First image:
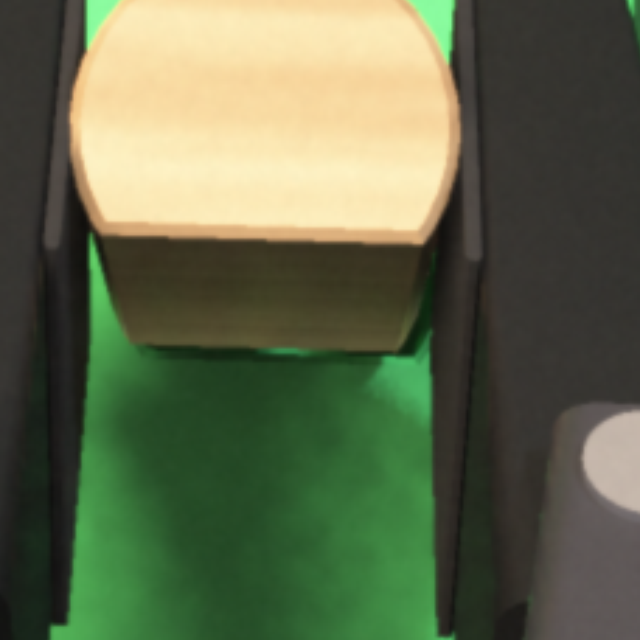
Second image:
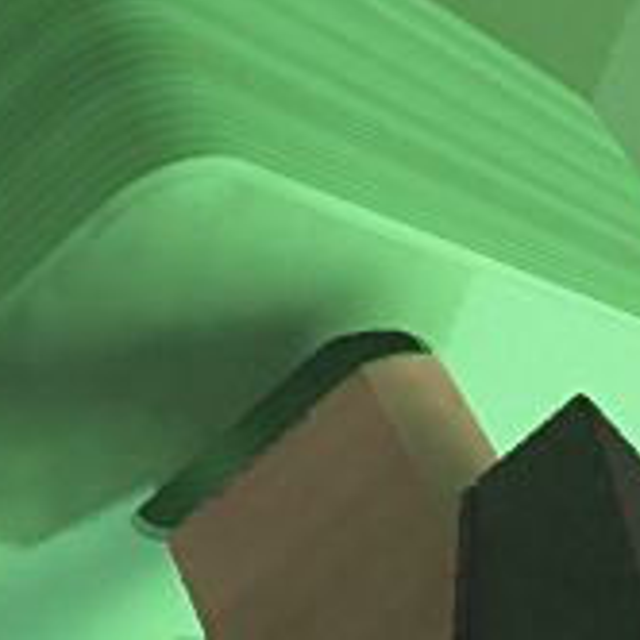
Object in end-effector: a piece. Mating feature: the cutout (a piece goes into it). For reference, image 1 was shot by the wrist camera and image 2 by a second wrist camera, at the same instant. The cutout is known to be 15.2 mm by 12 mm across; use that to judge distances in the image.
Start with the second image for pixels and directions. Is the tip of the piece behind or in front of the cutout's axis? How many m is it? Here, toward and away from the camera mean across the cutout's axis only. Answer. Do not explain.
0.0004 m in front
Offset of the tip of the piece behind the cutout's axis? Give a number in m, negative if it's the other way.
-0.0004
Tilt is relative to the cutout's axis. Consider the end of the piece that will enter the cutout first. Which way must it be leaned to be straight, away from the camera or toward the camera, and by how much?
Away from the camera, 6°
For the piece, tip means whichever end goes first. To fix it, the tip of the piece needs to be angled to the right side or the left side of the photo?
It needs to be angled to the right side.
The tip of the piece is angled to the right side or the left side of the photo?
It is angled to the left side.
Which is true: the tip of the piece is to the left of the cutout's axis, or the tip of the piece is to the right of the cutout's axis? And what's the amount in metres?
0.0007 m right
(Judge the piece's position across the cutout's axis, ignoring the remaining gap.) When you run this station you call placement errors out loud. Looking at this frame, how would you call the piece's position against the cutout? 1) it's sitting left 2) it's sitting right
2
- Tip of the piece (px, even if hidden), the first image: (265, 256)
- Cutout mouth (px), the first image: (283, 258)
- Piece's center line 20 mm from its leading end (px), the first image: (265, 177)
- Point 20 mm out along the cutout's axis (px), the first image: (282, 237)
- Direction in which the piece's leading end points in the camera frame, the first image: [0.01, 0.29, 0.96]
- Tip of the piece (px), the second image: (308, 446)
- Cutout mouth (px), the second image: (288, 438)
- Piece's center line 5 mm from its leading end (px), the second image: (359, 549)
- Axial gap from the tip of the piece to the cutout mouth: 0.0010 m
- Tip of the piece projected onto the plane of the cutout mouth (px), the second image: (300, 427)
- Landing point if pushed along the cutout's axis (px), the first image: (265, 257)
